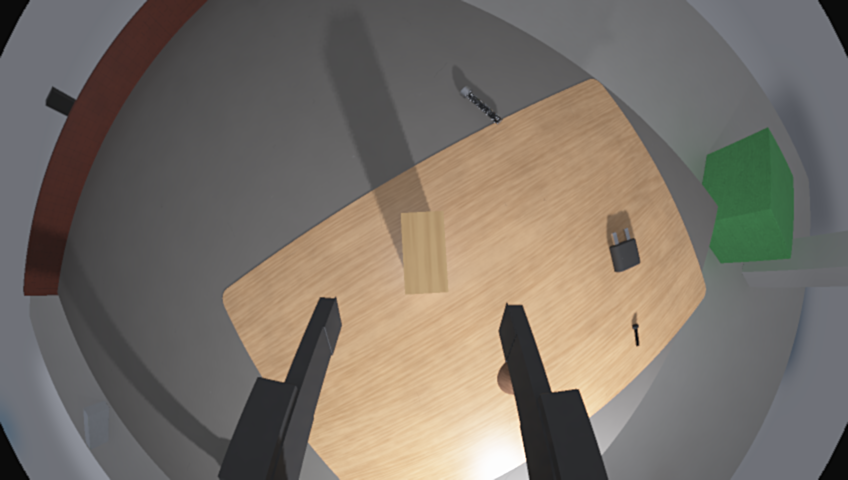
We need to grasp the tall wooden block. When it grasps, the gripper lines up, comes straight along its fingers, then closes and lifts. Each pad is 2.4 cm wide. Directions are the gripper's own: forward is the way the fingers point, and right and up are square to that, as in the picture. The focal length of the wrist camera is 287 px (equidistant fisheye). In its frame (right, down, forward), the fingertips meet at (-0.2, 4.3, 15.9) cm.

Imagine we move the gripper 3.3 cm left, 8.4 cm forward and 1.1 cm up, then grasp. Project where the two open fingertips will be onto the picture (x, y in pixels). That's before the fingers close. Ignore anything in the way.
(326, 227) and (442, 231)

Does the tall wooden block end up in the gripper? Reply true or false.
false

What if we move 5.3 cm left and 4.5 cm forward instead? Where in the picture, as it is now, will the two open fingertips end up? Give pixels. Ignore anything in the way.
(288, 263) and (414, 270)

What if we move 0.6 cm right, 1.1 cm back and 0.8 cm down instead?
(347, 334) and (512, 339)
